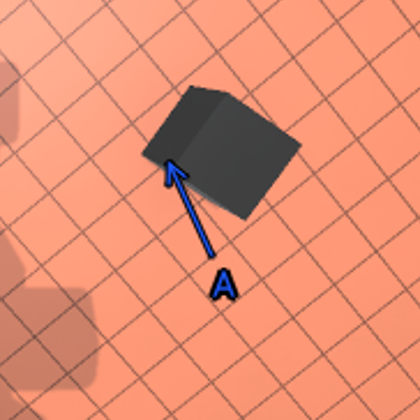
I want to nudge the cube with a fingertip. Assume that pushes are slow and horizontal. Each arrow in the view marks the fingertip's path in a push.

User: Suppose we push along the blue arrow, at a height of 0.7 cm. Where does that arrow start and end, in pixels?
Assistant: From [211, 255] to [169, 163]

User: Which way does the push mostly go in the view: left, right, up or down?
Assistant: up

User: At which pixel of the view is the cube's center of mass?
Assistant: [216, 149]

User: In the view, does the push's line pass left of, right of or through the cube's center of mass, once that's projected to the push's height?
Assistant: Left of it

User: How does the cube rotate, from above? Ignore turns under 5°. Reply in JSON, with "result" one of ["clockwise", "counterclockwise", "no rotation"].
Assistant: {"result": "clockwise"}
